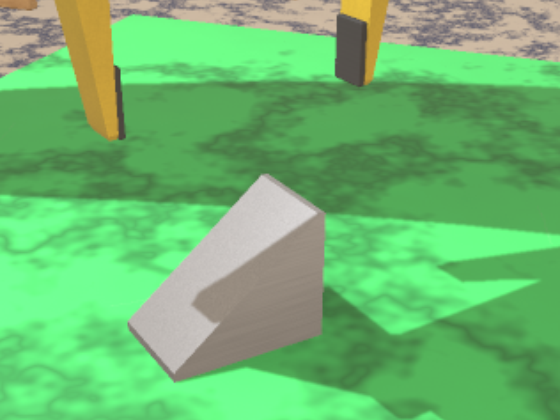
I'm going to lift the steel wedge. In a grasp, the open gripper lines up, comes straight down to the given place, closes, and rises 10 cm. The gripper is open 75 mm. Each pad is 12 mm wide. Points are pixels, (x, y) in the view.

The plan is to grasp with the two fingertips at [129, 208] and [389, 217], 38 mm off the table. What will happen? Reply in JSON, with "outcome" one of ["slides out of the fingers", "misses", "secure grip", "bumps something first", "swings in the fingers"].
{"outcome": "slides out of the fingers"}
